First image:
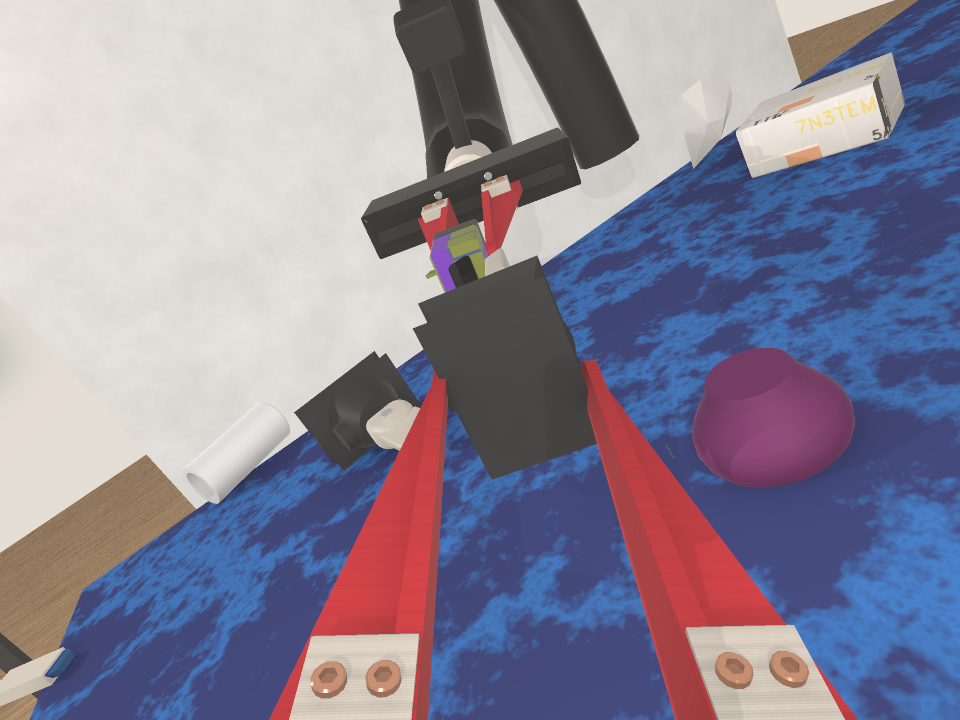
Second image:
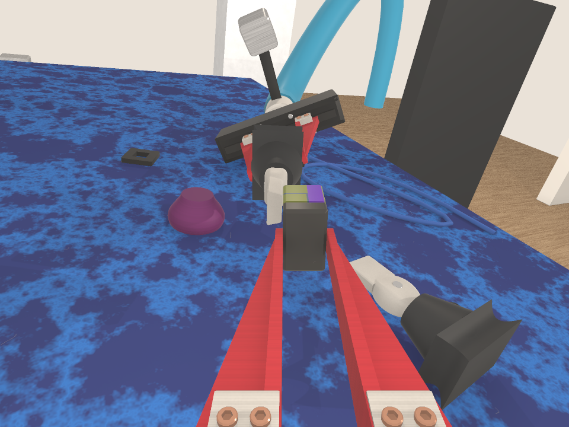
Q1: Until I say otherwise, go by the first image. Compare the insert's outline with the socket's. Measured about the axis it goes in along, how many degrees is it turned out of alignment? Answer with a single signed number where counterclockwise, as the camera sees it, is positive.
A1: +2 degrees
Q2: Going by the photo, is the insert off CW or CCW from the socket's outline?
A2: It's off 2° CCW.
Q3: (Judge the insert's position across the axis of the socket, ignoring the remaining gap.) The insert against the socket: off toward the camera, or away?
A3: toward the camera
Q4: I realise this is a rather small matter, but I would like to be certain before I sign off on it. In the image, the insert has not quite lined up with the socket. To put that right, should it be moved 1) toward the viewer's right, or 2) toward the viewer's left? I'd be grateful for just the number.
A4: 2
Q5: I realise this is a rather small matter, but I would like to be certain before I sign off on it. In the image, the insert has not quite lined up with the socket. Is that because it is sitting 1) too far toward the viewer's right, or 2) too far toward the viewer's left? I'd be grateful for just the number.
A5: 1
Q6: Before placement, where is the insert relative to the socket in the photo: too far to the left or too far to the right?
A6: It's too far to the right.
